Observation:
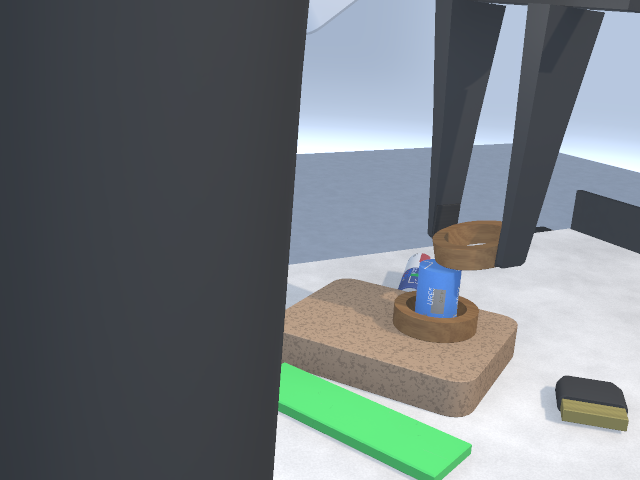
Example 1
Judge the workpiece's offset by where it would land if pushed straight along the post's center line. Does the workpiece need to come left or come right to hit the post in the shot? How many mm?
Left, 17.0 mm
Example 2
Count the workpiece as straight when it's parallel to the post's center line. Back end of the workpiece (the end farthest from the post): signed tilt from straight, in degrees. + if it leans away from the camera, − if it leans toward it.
-3.9°
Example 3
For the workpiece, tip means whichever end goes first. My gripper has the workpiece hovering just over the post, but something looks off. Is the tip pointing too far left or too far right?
Too far right.
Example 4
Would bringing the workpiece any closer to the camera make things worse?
No
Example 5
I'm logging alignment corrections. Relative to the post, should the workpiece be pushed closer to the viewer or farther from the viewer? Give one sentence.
It should be pushed closer to the viewer.
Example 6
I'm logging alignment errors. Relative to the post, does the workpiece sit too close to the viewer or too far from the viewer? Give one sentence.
It sits too far from the viewer.
